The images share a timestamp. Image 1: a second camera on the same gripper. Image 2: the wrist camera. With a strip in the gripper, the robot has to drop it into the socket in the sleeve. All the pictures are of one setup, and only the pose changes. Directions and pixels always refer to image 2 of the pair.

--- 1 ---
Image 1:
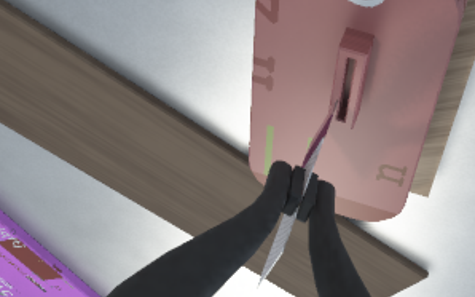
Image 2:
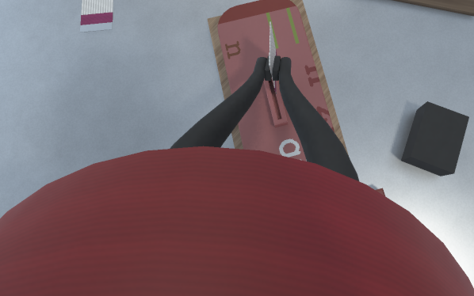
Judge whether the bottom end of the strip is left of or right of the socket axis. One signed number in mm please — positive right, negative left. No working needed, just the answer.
2.5
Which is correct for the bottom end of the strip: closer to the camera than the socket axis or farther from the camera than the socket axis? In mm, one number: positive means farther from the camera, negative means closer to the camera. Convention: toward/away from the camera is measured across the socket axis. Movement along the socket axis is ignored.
9.7
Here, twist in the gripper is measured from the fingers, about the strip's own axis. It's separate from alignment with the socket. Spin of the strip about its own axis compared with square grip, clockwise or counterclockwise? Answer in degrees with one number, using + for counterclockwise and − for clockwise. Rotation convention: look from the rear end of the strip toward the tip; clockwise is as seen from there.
0
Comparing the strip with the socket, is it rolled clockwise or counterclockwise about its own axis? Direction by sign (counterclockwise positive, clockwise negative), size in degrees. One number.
-15
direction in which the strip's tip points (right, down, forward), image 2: [0.02, 0.34, 0.94]

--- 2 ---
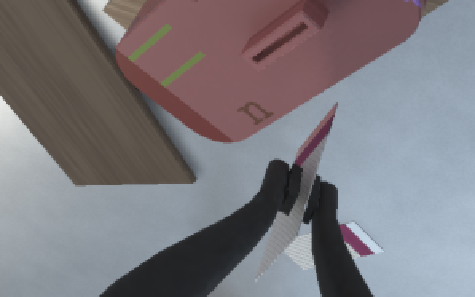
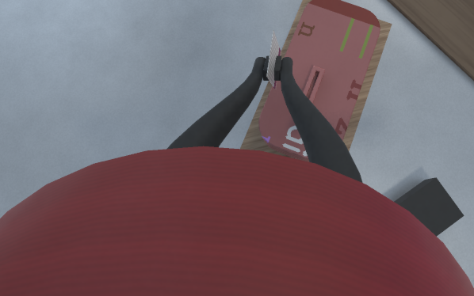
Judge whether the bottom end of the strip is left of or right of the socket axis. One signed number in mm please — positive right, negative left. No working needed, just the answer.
-14.8
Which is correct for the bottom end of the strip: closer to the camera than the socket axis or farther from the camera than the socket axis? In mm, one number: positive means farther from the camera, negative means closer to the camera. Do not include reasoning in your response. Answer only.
4.6
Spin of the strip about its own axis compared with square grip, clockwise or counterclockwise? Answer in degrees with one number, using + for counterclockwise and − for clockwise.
-7
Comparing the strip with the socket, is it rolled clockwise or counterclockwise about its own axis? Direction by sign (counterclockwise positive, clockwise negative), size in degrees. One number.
14
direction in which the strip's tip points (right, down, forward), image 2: [0.03, 0.19, 0.98]

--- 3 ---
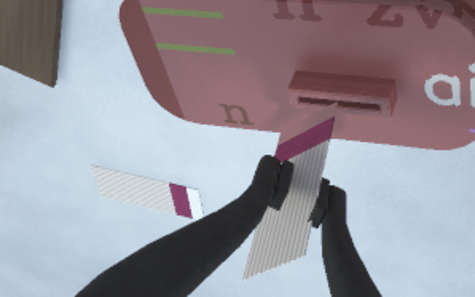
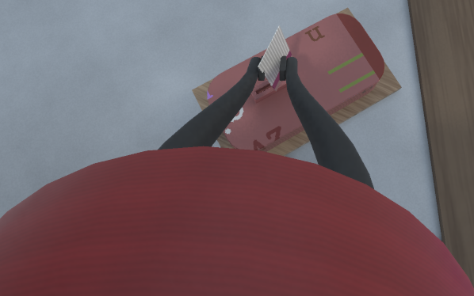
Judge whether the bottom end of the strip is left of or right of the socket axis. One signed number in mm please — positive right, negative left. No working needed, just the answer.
4.9
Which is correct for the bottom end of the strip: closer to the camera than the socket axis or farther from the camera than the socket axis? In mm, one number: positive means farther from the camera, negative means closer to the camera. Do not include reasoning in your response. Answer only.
1.9
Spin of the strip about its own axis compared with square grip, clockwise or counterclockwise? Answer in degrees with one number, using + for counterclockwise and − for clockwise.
-26
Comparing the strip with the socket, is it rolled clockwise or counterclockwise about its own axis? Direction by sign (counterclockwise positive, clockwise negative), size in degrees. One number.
35
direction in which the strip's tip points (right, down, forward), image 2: [0.12, 0.29, 0.95]

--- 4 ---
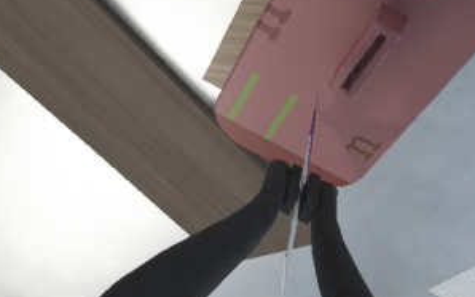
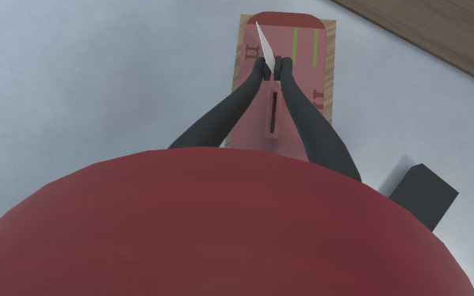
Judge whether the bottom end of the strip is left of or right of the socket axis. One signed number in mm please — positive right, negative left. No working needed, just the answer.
3.2
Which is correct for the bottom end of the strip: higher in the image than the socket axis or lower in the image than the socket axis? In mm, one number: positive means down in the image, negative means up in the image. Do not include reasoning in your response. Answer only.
-14.7
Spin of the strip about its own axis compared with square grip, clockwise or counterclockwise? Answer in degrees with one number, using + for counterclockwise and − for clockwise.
14
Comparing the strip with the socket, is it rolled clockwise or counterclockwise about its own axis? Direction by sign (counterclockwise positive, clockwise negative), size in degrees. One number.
19
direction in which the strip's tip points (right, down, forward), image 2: [0.15, 0.36, 0.92]

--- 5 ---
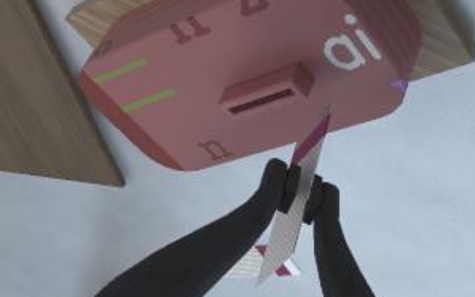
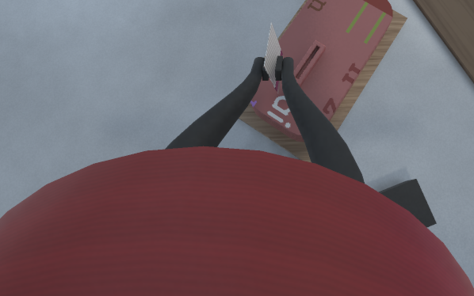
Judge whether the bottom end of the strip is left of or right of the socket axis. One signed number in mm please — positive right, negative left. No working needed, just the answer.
-11.8
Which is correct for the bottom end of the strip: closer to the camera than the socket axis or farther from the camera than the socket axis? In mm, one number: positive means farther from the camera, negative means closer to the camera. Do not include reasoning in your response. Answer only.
-7.2
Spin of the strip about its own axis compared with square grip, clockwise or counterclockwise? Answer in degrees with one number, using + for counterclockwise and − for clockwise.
-8
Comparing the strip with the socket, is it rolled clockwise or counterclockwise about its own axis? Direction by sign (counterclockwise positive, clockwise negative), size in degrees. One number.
26
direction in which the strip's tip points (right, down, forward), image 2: [0.09, 0.32, 0.94]

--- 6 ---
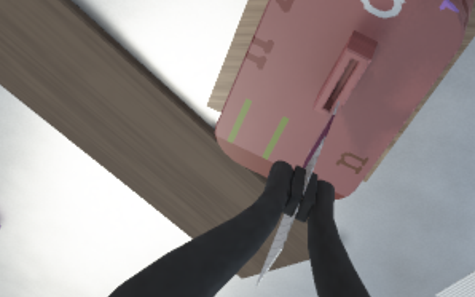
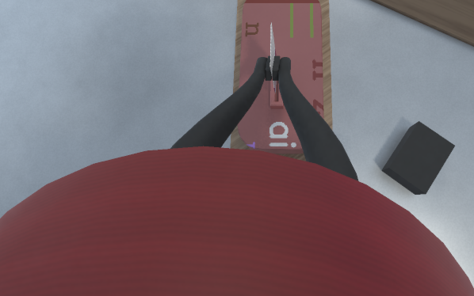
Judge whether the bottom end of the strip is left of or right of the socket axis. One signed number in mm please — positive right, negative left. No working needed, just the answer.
0.0
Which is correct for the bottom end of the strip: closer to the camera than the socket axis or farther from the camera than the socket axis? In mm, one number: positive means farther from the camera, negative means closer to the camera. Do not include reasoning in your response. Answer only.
0.0
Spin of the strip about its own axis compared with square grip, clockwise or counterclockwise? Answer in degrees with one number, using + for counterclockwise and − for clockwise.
0
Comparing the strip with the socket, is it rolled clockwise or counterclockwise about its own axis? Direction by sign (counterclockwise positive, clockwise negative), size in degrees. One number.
0
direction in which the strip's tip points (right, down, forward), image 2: [0.00, 0.32, 0.95]
